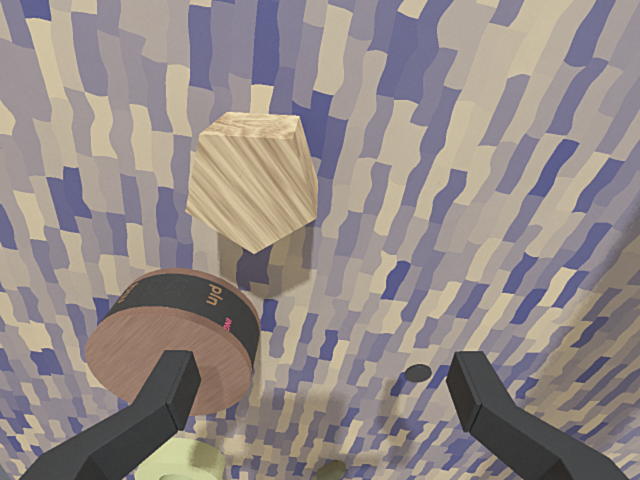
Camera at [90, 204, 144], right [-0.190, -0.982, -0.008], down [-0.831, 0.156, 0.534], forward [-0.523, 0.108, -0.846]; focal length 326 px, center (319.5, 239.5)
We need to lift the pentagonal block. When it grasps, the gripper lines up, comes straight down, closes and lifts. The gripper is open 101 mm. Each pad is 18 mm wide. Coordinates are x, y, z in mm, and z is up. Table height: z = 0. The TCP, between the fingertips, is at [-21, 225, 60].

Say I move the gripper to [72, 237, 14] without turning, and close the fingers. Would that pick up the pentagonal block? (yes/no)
yes

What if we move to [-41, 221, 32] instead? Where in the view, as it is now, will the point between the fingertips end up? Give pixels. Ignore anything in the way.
[338, 341]

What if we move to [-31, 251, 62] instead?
[266, 392]
